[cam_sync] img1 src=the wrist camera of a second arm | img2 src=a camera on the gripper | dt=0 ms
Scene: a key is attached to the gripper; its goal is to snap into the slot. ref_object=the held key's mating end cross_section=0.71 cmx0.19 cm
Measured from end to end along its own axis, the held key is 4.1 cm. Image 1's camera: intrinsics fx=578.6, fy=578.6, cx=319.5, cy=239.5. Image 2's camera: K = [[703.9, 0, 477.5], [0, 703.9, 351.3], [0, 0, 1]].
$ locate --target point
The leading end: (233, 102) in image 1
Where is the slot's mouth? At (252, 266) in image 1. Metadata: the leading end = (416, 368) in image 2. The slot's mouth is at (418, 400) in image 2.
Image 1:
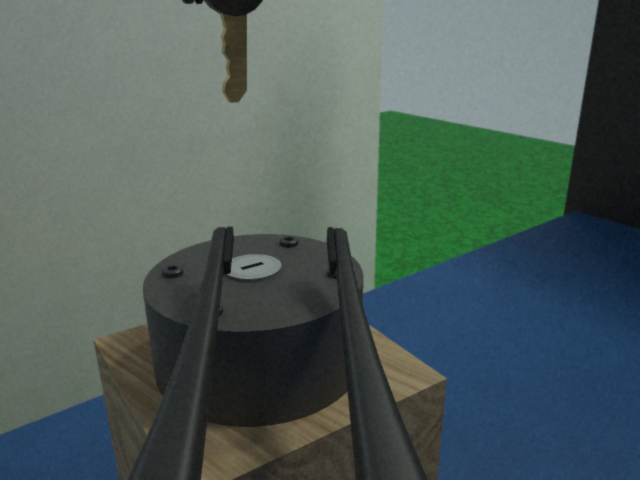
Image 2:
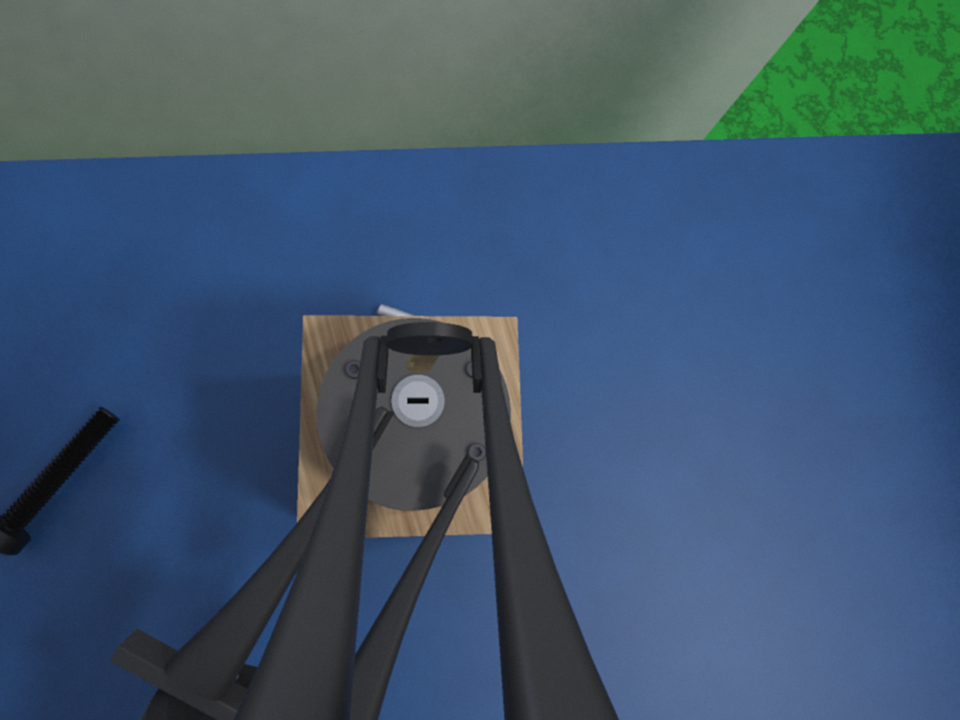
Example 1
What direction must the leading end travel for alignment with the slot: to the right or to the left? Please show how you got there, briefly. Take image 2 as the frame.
Leading end at (416, 368), slot at (418, 400)
Gap along the axis ≈ 48.8 mm
Pushed straight in, it lands at (411, 397)
Its miss has a component of 7.2 px to the left
Scale that way ≈ 3.02 px/mm
Offset = 7.2 / 3.02 = 2.4 mm
=> right
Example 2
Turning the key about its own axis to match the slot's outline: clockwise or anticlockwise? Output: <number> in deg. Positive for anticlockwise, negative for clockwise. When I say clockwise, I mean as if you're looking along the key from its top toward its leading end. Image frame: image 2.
1
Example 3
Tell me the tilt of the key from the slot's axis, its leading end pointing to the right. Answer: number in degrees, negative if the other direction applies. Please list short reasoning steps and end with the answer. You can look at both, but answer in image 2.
Leading end at (416, 368)
30 mm back along its center line: (429, 340)
If it were straight, that would be at (420, 341)
The difference has a component of 8.6 px to the right
At about 4.48 px/mm, that's 8.6 / 4.48 = 1.9 mm
Its top leans asin(1.9 / 30) = 4° that way, so its leading end points to the left
=> -4
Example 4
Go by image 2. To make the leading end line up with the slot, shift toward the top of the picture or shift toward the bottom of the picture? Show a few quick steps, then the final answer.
Leading end at (416, 368), slot at (418, 400)
Gap along the axis ≈ 48.8 mm
Pushed straight in, it lands at (411, 397)
Its miss has a component of 2.8 px toward the top of the picture
Scale that way ≈ 2.98 px/mm
Offset = 2.8 / 2.98 = 0.9 mm
=> down
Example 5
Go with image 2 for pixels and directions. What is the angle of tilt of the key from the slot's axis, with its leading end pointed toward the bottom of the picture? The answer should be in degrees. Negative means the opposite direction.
0
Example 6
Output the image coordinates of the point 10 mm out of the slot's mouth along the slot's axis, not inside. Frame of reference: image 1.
(250, 235)
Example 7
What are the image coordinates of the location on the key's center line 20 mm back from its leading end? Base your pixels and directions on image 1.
(232, 22)
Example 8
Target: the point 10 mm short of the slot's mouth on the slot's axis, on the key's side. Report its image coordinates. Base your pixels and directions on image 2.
(419, 395)
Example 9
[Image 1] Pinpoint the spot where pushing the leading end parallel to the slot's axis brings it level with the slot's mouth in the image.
(243, 266)
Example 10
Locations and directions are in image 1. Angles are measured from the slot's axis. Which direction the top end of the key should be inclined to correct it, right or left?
It should be inclined to the left.
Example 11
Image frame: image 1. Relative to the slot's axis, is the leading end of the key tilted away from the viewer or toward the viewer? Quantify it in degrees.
toward, 2 deg
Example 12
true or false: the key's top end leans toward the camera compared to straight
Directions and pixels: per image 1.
false
